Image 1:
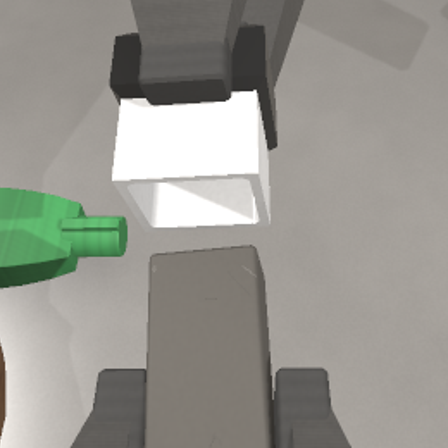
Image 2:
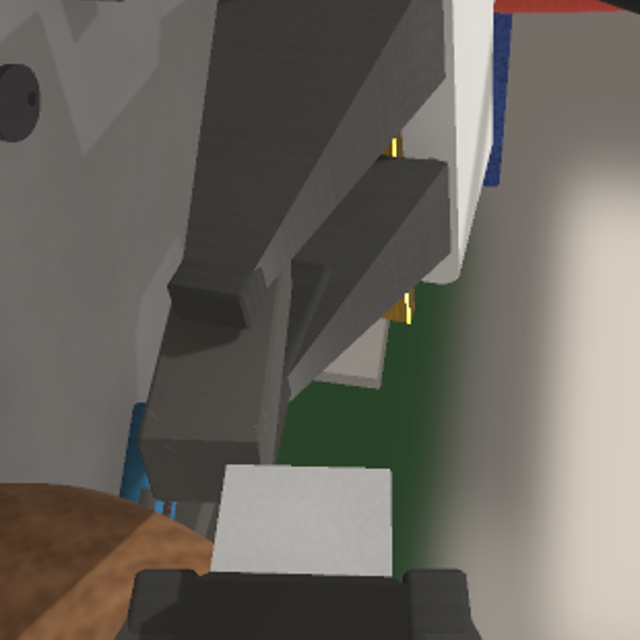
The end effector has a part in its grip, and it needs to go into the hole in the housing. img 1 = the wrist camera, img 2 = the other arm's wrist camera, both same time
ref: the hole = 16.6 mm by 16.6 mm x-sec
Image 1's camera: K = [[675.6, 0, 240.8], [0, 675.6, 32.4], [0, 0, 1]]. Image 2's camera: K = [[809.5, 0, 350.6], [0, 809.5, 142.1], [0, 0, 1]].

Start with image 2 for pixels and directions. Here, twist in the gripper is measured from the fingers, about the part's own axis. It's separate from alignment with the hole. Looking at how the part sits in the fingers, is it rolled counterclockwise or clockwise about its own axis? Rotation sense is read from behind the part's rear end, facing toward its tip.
counterclockwise

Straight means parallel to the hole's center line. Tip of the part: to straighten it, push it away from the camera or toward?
Toward

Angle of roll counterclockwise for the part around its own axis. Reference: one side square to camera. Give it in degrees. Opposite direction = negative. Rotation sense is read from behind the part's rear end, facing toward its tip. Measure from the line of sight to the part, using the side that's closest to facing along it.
-10.8

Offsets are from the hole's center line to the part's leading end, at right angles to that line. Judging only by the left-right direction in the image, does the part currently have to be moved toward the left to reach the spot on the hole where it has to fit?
No

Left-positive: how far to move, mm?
-14 mm
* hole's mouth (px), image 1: (196, 204)
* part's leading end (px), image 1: (209, 265)
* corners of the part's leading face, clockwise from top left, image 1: (152, 254), (253, 244), (262, 275), (171, 283)
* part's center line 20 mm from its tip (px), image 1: (213, 412)
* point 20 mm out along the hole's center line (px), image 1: (191, 359)
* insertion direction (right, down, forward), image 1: [-0.01, -0.81, 0.59]
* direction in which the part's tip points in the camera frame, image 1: [-0.05, -0.80, 0.60]
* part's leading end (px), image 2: (205, 475)
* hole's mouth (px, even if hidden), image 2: (309, 509)
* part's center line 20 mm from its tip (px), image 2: (227, 346)
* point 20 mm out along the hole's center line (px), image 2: (318, 376)
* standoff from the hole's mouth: 4 mm
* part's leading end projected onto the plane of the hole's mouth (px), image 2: (199, 506)
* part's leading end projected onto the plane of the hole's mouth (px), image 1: (210, 238)
